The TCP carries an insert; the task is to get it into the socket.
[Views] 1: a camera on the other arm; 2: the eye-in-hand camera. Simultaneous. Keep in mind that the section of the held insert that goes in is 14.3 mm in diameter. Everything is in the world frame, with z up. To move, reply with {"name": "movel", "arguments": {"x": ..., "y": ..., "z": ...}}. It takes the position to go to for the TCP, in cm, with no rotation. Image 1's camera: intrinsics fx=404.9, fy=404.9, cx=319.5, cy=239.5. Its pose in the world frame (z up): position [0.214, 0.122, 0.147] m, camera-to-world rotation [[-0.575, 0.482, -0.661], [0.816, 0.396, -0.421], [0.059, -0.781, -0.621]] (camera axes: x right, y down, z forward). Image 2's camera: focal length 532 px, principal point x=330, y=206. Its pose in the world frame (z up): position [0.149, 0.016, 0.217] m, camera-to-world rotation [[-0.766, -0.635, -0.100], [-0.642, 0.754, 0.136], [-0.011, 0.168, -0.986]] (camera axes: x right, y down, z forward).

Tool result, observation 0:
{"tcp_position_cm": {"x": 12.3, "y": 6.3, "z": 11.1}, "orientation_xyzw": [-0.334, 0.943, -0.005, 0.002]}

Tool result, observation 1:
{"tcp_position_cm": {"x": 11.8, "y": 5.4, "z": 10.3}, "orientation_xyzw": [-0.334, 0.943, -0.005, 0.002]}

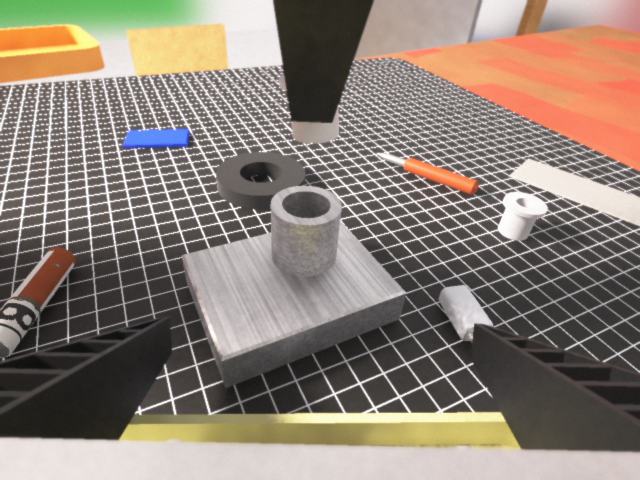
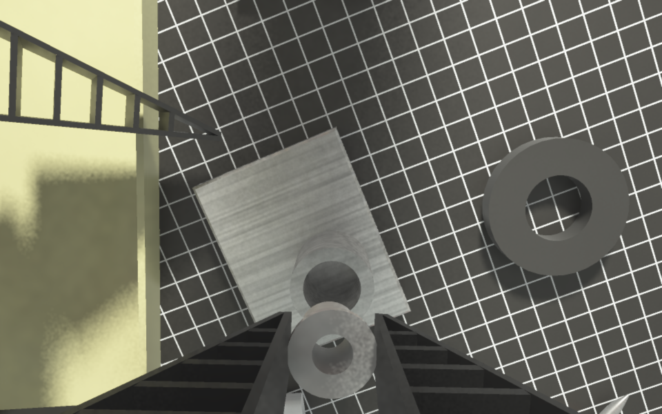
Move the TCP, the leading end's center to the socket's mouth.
{"name": "movel", "arguments": {"x": 11.9, "y": 5.2, "z": 7.7}}
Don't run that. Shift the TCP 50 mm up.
{"name": "movel", "arguments": {"x": 11.8, "y": 5.4, "z": 15.3}}
